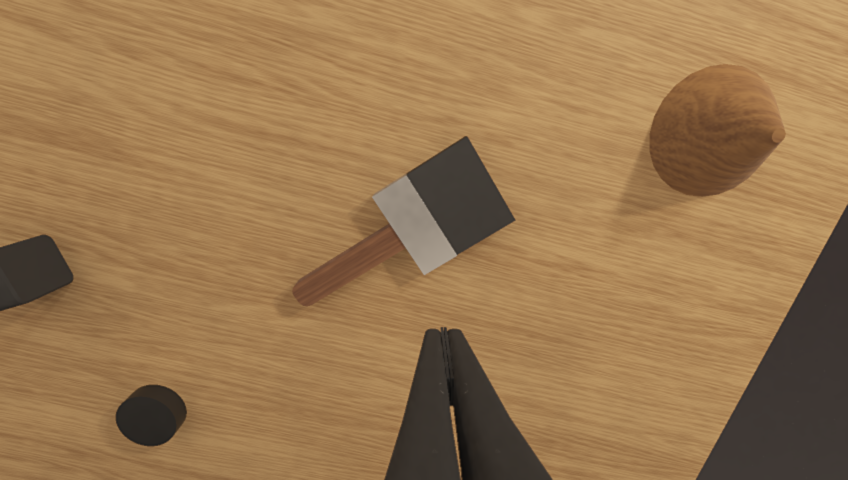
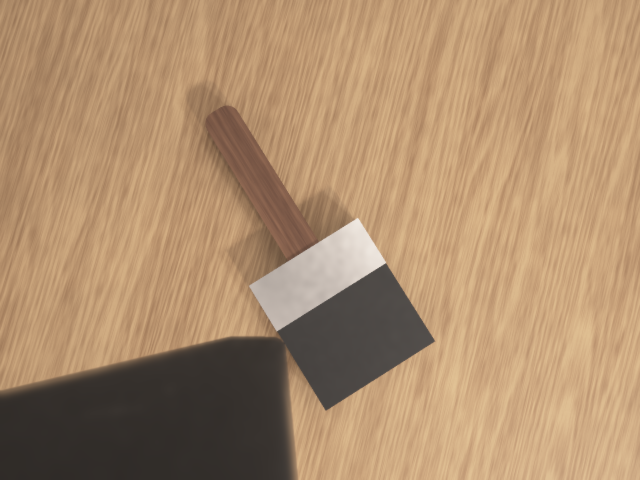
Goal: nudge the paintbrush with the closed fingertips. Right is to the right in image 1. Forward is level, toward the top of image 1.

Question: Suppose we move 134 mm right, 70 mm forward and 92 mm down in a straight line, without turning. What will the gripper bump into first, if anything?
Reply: Nothing
